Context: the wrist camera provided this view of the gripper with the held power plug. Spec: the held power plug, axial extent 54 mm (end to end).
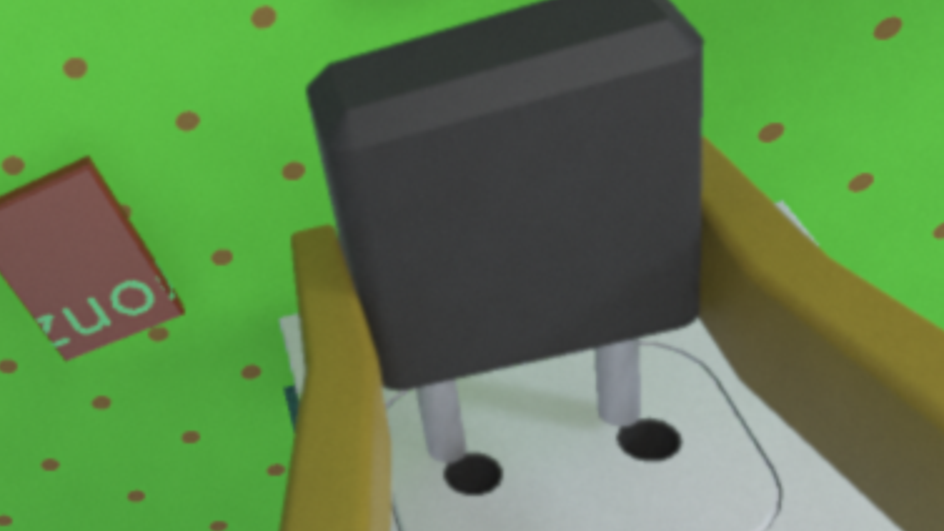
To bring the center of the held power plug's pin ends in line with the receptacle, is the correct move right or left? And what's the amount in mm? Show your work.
Leading end at [532, 433], receptacle at [559, 457]
Gap along the axis ≈ 1.2 mm
Pushed straight in, it lands at [532, 439]
Its miss has a component of 25.7 px left
Scale that way ≈ 9.57 px/mm
Offset = 25.7 / 9.57 = 2.7 mm
So: right, 2.7 mm
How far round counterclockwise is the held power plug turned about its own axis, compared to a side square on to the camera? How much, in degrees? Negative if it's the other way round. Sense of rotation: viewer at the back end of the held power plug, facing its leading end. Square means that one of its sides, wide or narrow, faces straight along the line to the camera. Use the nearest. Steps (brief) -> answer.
Across its leading end, its midline runs from [429, 454] to [639, 410]
Square to the camera, that would run from [426, 437] to [645, 427]
So it's rolled about 13° counterclockwise
So: 13
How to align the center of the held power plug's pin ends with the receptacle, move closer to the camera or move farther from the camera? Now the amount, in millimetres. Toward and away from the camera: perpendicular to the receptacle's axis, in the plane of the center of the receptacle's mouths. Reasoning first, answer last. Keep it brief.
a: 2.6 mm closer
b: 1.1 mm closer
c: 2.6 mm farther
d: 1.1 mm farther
Leading end at [532, 433], receptacle at [559, 457]
Gap along the axis ≈ 1.2 mm
Pushed straight in, it lands at [532, 439]
Its miss has a component of 17.5 px farther from the camera
Scale that way ≈ 6.77 px/mm
Offset = 17.5 / 6.77 = 2.6 mm
So: a
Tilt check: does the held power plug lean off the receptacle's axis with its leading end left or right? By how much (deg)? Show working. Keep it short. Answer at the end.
Leading end at [532, 433]
50 mm back along its center line: [492, 78]
If it were straight, that would be at [500, 74]
The difference has a component of 8.7 px left
At about 12.08 px/mm, that's 8.7 / 12.08 = 0.7 mm
Its back end leans asin(0.7 / 50) = 1° that way, so its leading end points right
So: right, 1°
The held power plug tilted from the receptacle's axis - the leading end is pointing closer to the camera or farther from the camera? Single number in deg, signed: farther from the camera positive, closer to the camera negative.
1
